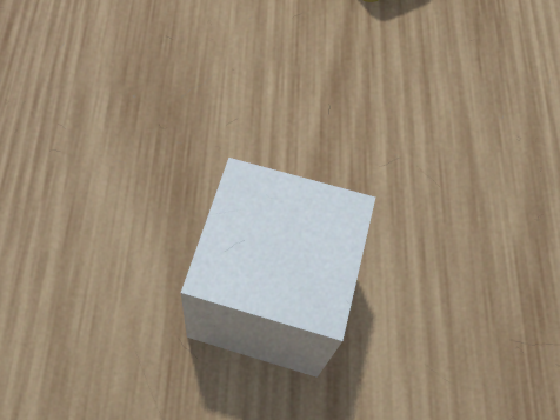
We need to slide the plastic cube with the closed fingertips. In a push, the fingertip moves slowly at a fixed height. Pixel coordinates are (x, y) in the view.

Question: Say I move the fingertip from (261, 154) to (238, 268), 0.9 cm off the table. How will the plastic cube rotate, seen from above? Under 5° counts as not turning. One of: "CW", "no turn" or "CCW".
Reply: CCW

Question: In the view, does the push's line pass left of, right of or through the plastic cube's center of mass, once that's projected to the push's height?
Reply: Left of it

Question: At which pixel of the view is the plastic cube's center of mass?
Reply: (274, 272)
